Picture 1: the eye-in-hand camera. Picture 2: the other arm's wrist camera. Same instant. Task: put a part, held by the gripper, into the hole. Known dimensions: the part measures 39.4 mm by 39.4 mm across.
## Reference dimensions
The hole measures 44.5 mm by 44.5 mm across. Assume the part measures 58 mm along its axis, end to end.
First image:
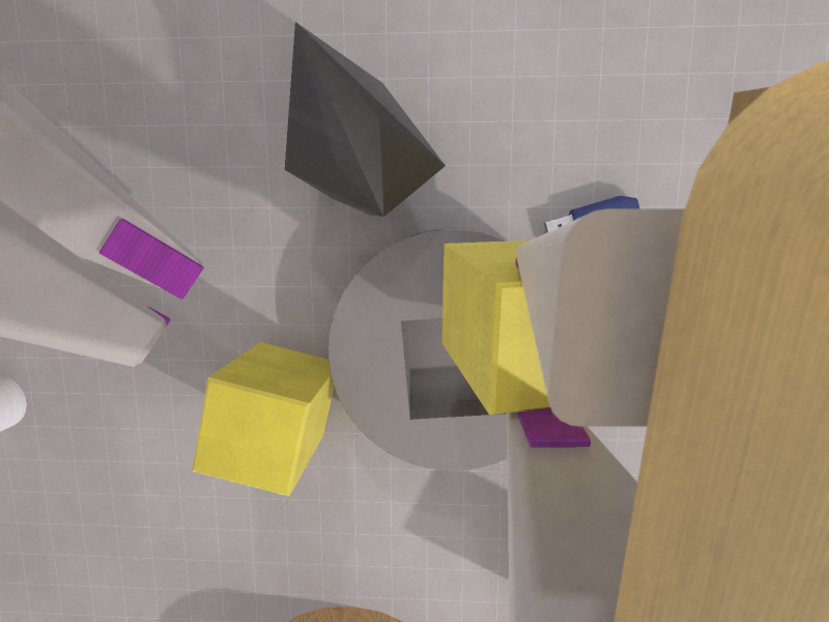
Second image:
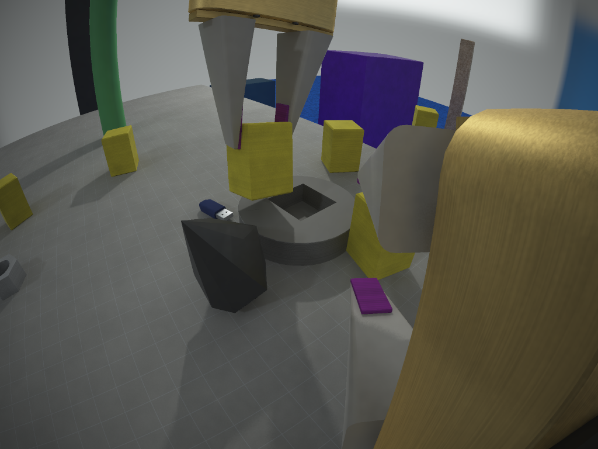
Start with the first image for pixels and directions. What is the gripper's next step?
Swing the part's back end 14° to the left and 8° toward the top of the picture, pivoting on its leading end. Roll it 4° anticlockwise, as seen from its back end. Move the part 12.5 mm to the left and 35.3 mm toward the bottom of the picture. Then push it straight in.
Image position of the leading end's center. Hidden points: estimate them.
(491, 291)
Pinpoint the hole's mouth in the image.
(456, 367)
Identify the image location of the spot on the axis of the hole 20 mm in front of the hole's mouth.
(458, 382)
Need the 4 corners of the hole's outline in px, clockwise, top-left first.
(400, 321), (506, 313), (511, 413), (410, 419)
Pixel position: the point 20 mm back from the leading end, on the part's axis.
(510, 307)
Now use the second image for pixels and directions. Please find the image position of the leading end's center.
(260, 192)
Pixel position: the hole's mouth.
(302, 200)
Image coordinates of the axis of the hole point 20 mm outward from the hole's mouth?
(302, 180)
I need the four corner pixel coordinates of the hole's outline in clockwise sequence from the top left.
(267, 198), (303, 183), (336, 202), (300, 221)
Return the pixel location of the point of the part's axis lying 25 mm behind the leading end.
(259, 162)
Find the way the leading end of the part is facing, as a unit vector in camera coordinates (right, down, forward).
[0.01, 0.94, 0.35]
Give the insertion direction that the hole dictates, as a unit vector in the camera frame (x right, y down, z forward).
[-0.03, 0.80, 0.60]
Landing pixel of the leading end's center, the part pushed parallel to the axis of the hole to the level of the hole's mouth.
(261, 206)
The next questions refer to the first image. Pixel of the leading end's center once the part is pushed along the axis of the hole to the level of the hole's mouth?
(488, 286)
